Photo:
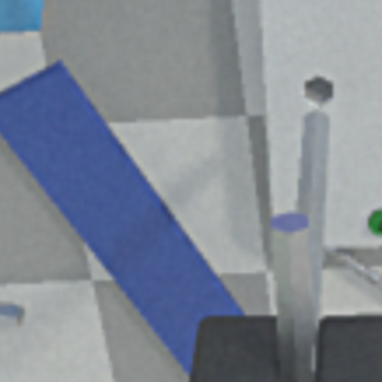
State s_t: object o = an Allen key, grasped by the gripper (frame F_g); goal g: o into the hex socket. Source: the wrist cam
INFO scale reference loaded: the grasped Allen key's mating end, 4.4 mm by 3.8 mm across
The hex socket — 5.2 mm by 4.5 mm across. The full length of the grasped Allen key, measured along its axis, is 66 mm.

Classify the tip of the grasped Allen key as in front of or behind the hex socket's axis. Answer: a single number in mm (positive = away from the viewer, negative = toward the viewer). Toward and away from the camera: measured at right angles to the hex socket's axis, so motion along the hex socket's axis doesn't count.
+0.1

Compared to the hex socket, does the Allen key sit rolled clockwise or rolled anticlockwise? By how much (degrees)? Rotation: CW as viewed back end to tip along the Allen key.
Hard to tell from this view: probably between 5° clockwise and 28° anticlockwise. I'd look again from closer, or from another side.

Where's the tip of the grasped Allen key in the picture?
[317, 121]

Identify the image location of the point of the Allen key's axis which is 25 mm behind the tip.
[311, 208]

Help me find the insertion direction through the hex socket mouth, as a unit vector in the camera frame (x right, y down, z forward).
[-0.01, -0.58, 0.81]

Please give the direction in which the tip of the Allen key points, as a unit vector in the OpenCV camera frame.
[-0.01, -0.58, 0.81]

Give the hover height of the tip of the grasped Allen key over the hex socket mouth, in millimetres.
9.6

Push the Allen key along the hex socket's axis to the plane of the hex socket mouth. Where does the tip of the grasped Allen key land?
[318, 91]

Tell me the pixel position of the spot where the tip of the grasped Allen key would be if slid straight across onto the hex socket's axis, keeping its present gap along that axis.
[316, 120]

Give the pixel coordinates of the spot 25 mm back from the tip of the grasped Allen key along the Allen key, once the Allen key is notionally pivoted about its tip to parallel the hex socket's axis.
[311, 208]
